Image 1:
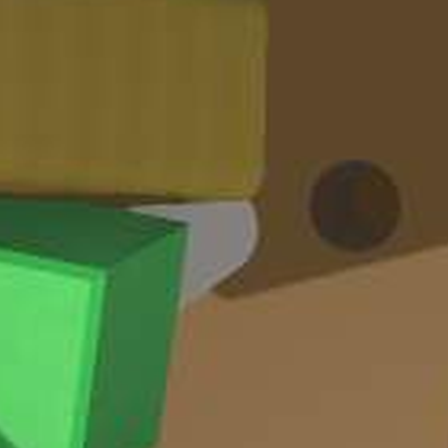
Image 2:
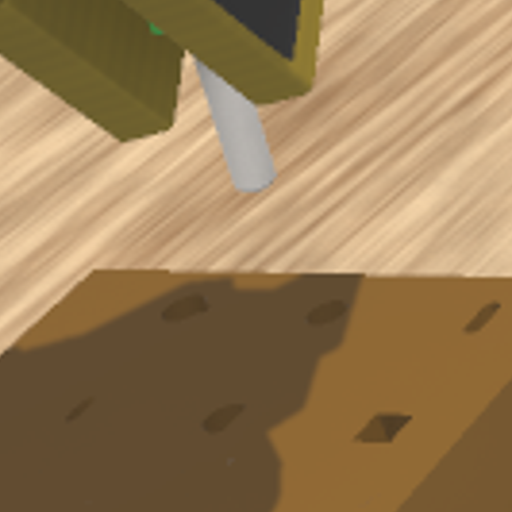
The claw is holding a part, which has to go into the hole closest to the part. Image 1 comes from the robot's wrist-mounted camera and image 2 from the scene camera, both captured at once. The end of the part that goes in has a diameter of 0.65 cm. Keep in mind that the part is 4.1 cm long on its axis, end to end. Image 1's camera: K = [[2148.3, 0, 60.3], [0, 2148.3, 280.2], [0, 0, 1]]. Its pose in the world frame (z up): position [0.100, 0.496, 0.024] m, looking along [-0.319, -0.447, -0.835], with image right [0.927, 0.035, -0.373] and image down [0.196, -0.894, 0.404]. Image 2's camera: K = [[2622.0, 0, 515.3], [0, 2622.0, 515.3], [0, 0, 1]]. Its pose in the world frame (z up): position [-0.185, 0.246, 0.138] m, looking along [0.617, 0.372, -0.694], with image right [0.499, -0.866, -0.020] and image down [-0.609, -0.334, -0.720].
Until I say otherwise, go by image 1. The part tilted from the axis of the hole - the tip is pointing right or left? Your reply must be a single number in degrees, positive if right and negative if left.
-0.1
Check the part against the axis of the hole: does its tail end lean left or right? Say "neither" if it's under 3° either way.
neither
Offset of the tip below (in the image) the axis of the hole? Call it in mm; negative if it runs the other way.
0.1
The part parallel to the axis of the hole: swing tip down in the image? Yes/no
Yes
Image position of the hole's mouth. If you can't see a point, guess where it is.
[354, 206]
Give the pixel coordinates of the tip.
[211, 225]
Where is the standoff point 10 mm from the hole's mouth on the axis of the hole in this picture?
[324, 212]
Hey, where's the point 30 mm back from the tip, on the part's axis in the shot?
[50, 321]
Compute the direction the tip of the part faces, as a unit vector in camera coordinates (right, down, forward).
[0.34, -0.19, 0.92]
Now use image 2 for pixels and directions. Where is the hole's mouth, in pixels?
[326, 312]
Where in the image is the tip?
[256, 184]
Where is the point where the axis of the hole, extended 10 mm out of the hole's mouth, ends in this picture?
[303, 258]
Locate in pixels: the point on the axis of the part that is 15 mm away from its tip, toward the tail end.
[228, 94]
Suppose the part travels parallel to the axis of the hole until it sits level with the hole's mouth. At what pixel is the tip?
[317, 326]
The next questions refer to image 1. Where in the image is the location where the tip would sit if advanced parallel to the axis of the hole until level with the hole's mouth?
[304, 207]
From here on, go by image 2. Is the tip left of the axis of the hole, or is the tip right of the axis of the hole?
Left
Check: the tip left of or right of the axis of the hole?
Left
